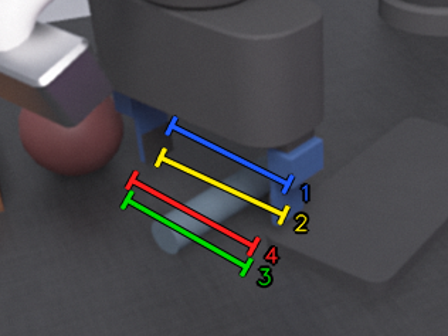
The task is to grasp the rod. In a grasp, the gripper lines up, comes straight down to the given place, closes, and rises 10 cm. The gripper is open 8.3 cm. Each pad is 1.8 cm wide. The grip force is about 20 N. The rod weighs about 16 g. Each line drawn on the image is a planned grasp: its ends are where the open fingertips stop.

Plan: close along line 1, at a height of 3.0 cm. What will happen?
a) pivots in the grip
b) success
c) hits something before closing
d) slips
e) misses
e
